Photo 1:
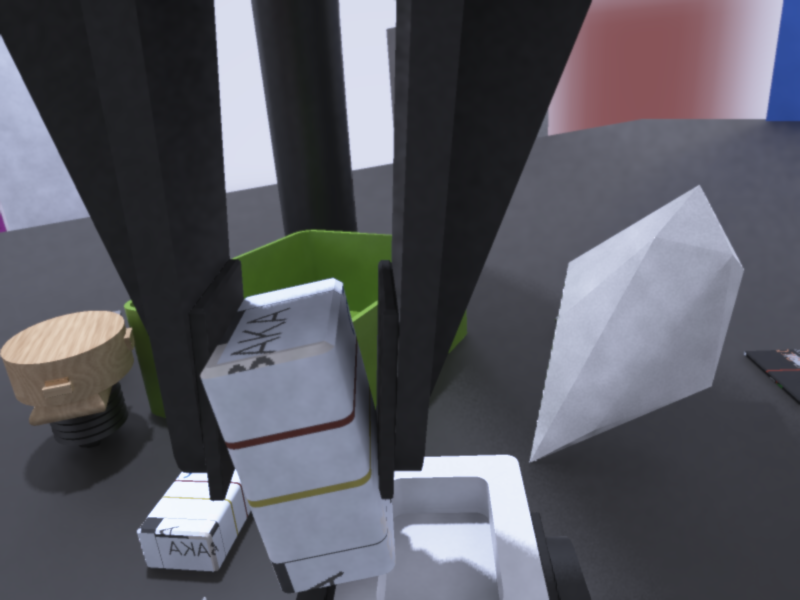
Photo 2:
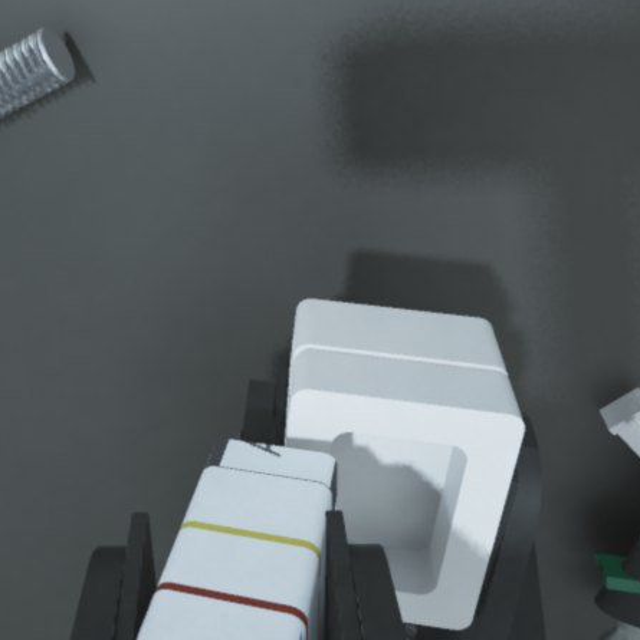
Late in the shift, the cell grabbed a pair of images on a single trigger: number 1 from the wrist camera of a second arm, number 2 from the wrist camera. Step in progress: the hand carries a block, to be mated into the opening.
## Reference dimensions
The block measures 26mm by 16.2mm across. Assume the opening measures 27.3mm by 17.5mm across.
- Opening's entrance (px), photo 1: x=438, y=533
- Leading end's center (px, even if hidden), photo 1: x=342, y=521
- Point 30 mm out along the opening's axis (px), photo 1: x=427, y=361
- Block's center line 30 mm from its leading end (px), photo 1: x=289, y=351
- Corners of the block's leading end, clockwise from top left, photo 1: x=305, y=481, x=385, y=464, x=390, y=573, x=288, y=593
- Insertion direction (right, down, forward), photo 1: [0.08, 0.93, 0.36]
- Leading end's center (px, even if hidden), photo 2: x=276, y=518
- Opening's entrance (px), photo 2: x=386, y=517
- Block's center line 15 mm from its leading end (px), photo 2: x=252, y=608
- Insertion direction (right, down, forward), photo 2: [0.14, -0.42, 0.90]
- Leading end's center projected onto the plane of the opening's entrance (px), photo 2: x=277, y=502
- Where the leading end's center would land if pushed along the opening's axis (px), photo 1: x=344, y=535
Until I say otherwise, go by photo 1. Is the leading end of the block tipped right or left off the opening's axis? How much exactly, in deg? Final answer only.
Right, 7.9 deg
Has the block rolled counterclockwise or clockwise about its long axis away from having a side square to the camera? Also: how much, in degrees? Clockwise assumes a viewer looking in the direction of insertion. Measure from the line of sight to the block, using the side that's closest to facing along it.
Clockwise, 14.1 deg
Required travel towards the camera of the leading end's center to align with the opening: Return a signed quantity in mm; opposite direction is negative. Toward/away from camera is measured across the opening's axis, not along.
1.9
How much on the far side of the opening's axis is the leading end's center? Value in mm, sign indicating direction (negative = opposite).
1.9
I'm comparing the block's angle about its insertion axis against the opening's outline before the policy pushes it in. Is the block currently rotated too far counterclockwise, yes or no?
Yes.
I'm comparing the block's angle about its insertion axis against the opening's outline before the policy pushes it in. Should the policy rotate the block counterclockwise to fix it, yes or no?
No.
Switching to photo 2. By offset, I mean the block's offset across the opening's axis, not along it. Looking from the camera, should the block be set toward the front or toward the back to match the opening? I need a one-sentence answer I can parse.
It should be set toward the back.
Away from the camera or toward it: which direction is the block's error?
Toward the camera.
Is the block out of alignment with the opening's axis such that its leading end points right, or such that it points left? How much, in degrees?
Right, 7.9 deg
